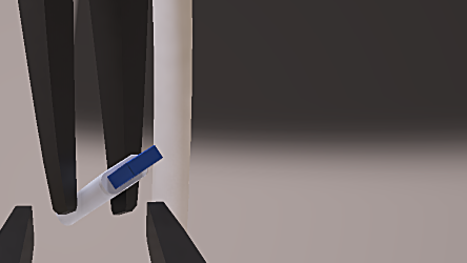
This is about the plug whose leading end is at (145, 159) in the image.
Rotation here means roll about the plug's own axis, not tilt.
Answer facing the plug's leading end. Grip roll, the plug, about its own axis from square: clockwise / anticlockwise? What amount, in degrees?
30.4° anticlockwise
